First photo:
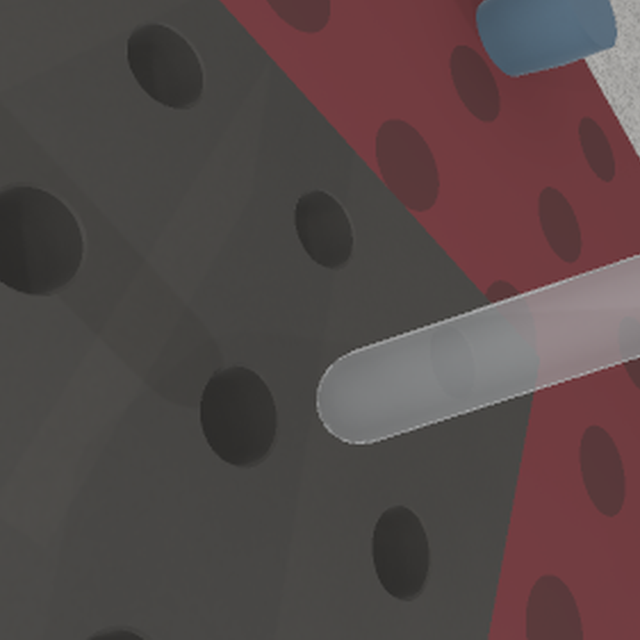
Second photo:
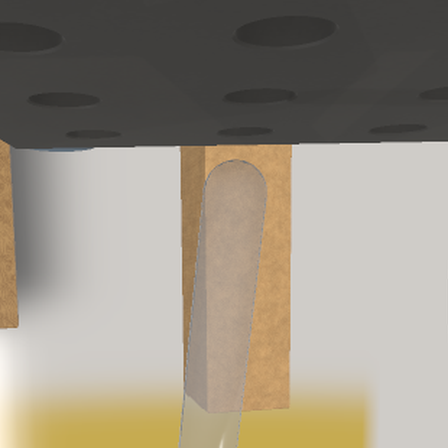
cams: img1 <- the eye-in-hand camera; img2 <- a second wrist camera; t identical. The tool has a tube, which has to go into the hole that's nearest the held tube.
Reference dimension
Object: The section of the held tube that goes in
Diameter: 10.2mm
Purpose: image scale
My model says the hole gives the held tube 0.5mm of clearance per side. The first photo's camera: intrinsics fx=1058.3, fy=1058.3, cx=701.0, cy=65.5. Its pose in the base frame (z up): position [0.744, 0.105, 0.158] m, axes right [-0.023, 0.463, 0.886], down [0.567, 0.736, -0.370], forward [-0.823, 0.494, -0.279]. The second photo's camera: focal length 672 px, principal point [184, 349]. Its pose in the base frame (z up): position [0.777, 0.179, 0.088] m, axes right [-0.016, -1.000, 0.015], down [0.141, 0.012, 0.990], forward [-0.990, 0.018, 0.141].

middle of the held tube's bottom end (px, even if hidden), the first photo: [325, 408]
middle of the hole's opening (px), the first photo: [242, 414]
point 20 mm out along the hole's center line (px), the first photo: [384, 362]
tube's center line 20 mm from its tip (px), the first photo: [486, 355]
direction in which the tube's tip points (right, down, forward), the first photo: [-0.93, 0.34, 0.15]
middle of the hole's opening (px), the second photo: [259, 97]
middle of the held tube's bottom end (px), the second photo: [238, 160]
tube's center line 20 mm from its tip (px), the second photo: [225, 286]
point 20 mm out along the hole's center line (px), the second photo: [259, 228]
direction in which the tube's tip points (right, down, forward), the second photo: [0.09, -0.97, -0.23]
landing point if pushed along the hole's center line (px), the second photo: [238, 97]
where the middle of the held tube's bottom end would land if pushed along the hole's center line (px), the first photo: [261, 431]
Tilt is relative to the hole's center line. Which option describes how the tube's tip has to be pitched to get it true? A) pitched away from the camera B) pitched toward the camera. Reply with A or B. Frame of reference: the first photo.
A
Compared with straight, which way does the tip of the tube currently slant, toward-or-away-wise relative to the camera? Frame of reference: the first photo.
Toward the camera
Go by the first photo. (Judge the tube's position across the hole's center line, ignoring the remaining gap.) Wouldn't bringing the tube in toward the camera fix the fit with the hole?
Yes
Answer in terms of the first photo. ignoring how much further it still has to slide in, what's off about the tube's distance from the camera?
it's too far
